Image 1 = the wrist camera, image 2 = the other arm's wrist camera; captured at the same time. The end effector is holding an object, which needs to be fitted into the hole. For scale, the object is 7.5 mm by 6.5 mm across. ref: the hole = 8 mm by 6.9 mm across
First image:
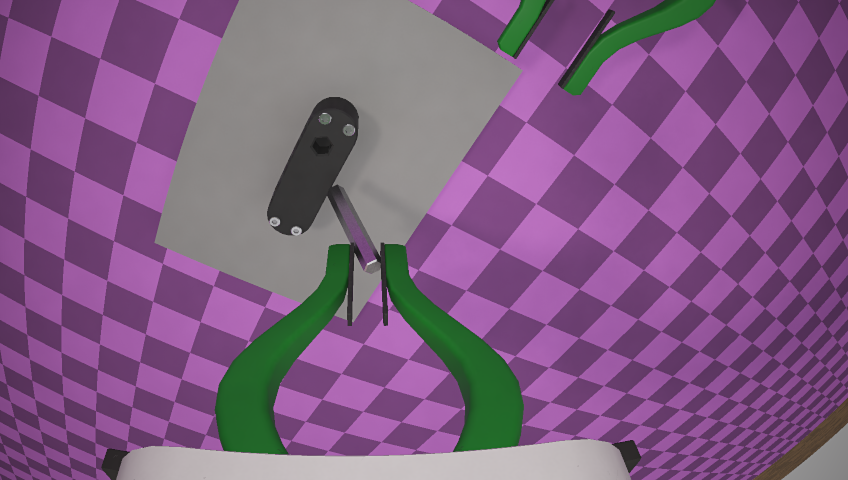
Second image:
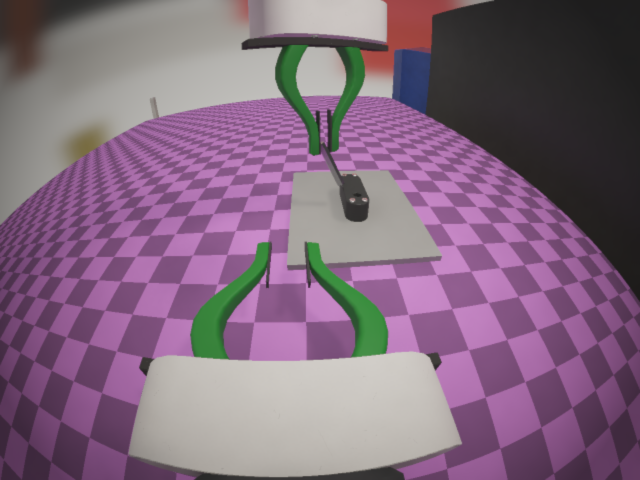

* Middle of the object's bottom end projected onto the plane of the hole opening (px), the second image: (341, 187)
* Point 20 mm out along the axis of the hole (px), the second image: (358, 173)
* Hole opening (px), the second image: (357, 194)
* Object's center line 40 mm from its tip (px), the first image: (370, 261)
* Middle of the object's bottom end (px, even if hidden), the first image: (335, 191)
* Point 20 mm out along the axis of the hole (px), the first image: (316, 167)
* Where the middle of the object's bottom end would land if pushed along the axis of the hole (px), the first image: (335, 187)
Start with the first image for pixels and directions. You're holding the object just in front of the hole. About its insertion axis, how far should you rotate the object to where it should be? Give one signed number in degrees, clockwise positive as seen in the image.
+14°
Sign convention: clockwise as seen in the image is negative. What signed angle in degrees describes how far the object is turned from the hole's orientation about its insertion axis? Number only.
14
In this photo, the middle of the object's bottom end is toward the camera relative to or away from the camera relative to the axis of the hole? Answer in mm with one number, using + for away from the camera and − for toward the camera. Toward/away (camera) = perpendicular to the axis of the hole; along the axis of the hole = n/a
17
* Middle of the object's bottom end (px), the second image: (341, 184)
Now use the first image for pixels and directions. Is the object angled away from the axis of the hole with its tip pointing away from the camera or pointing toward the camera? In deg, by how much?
Toward, 9°
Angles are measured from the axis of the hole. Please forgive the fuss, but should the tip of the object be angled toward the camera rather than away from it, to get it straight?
No
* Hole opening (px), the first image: (321, 146)
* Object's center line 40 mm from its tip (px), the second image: (322, 146)
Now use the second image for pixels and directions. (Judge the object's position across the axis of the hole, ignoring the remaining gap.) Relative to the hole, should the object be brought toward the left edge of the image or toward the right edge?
It should be brought toward the right edge.
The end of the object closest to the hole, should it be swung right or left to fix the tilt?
It should be swung left.
